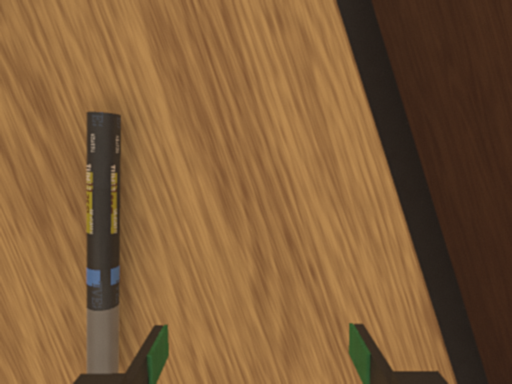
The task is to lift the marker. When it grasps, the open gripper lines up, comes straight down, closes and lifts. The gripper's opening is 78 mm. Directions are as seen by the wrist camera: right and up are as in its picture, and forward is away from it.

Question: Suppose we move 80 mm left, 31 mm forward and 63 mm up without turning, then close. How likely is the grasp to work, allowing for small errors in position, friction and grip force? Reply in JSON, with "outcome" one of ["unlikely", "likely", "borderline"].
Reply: {"outcome": "likely"}

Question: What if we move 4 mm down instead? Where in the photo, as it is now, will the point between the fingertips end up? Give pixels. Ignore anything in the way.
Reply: [258, 348]

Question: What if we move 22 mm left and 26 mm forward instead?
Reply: [215, 317]

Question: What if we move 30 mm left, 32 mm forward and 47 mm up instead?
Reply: [201, 223]
